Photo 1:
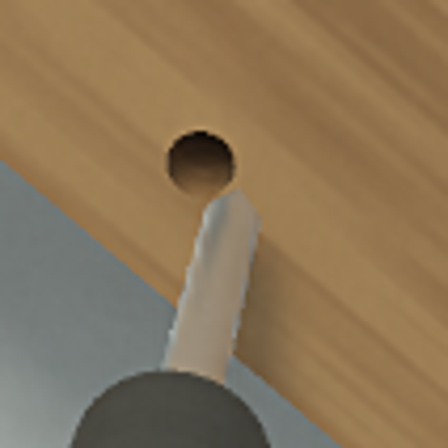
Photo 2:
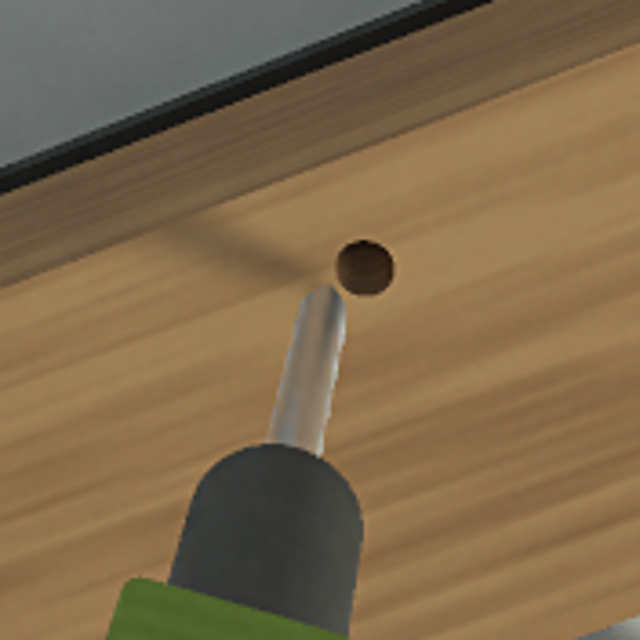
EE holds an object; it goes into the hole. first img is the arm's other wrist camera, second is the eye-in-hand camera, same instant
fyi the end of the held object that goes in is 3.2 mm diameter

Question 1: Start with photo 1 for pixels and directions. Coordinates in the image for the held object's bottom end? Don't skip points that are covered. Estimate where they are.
(238, 192)
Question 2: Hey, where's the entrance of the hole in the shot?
(200, 164)
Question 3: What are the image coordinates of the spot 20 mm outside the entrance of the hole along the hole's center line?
(162, 298)
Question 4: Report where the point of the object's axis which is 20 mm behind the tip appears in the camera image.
(204, 330)
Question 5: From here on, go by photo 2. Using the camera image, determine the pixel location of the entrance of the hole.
(364, 268)
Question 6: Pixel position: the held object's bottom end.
(329, 286)
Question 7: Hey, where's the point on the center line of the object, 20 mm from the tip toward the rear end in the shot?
(302, 406)
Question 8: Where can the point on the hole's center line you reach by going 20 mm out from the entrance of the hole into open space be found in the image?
(342, 387)
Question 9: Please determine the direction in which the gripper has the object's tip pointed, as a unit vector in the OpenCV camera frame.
[0.13, -0.23, 0.96]
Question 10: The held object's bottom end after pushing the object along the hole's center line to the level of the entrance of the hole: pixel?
(329, 285)
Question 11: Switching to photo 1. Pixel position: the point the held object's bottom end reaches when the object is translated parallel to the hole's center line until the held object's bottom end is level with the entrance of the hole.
(238, 191)
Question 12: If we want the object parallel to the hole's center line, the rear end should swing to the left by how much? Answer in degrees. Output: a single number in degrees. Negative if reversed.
0.0
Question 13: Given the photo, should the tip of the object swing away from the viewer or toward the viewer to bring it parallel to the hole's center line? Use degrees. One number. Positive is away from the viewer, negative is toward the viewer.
0.0
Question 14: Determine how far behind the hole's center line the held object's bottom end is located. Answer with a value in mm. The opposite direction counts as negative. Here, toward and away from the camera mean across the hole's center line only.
1.0
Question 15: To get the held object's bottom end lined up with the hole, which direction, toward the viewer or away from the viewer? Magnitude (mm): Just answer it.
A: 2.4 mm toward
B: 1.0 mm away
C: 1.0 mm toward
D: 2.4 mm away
C
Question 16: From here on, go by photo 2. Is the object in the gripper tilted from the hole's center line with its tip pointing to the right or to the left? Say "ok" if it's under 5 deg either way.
ok
